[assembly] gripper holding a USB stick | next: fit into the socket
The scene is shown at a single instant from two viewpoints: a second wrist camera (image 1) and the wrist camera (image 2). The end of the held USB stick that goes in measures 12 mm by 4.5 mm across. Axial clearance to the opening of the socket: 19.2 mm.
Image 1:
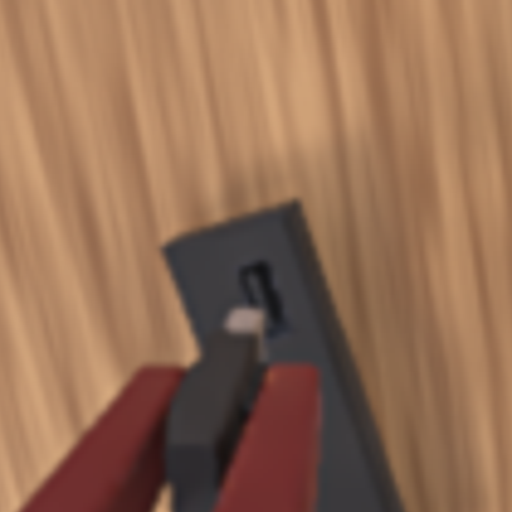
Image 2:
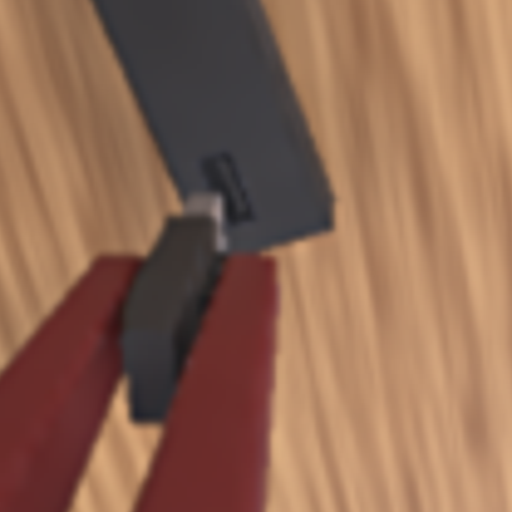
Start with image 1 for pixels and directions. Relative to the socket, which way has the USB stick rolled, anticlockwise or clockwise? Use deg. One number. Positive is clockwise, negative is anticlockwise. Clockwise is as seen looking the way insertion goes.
18
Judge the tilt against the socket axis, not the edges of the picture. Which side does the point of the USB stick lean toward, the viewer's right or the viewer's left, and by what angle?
The viewer's left, 2°
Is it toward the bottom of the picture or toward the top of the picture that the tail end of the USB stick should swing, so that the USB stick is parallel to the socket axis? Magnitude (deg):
up, 7°
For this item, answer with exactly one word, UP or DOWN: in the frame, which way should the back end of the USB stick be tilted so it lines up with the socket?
UP
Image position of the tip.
[249, 347]
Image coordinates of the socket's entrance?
[264, 300]
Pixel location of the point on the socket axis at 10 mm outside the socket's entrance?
[253, 314]
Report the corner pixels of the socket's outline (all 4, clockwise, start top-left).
[236, 268], [266, 259], [292, 332], [262, 341]
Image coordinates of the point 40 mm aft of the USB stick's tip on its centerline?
[201, 471]
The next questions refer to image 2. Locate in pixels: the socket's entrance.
[227, 190]
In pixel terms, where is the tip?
[207, 232]
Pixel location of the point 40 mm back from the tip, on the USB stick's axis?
[158, 357]
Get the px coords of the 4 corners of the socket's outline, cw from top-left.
[197, 160], [227, 151], [256, 219], [226, 227]
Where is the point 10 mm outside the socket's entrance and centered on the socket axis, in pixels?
[221, 219]
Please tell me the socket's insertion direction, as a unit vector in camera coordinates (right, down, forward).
[-0.02, -0.50, 0.86]
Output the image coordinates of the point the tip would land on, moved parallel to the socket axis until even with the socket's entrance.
[220, 174]
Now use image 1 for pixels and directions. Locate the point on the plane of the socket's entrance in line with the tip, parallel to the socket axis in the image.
[270, 317]
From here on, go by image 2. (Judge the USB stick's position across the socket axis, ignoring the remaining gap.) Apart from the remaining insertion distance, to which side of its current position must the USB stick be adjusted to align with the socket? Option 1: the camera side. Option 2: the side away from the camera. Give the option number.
2
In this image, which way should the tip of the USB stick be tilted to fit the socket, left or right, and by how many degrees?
Left, 3 degrees
